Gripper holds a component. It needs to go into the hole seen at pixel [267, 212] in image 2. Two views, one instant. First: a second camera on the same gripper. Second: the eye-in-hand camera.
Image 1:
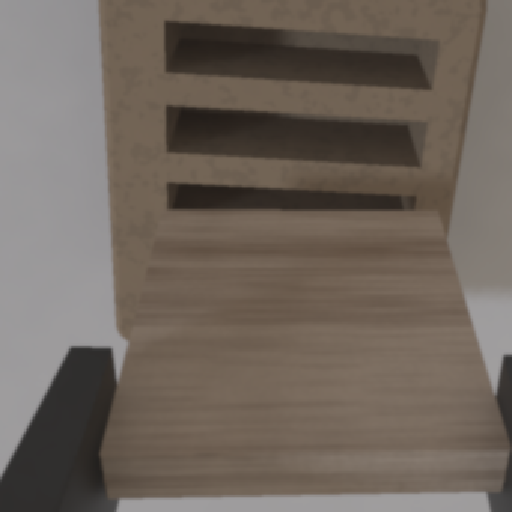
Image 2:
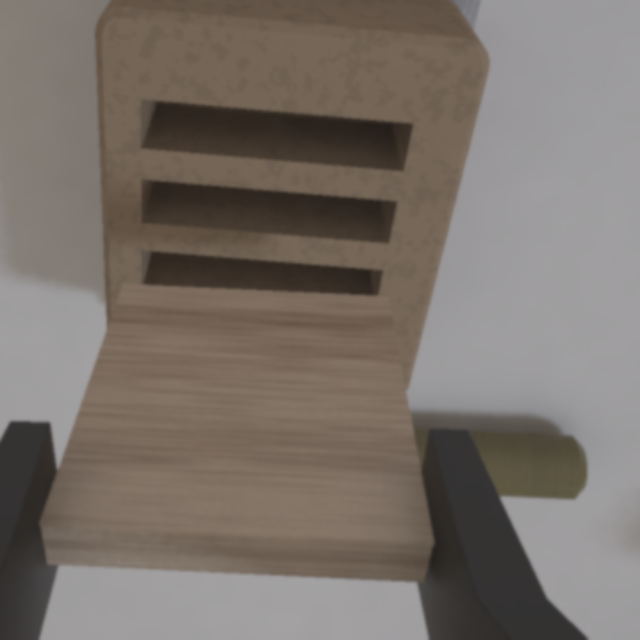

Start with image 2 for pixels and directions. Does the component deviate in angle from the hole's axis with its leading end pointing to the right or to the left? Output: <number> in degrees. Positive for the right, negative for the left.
1
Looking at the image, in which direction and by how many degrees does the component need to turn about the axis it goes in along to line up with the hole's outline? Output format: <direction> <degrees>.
clockwise 3
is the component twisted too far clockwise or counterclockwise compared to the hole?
counterclockwise
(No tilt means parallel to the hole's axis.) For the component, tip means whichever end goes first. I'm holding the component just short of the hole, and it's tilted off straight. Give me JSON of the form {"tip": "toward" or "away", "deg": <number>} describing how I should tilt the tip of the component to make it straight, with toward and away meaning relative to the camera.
{"tip": "toward", "deg": 2}
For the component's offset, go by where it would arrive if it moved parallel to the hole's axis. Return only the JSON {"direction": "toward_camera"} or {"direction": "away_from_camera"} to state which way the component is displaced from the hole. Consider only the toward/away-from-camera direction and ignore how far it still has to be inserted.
{"direction": "away_from_camera"}
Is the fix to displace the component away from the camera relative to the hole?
No
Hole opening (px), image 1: [291, 210]
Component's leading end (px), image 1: [301, 228]
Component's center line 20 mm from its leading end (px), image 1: [303, 310]
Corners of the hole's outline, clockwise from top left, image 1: [166, 182], [416, 196], [410, 237], [167, 225]
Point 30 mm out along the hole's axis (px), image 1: [290, 312]
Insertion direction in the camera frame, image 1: [-0.04, -0.48, 0.88]
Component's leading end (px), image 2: [254, 306]
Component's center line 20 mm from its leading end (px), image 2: [248, 389]
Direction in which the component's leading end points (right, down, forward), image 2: [0.03, -0.54, 0.84]
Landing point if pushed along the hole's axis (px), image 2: [258, 246]
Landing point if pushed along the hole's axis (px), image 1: [300, 175]
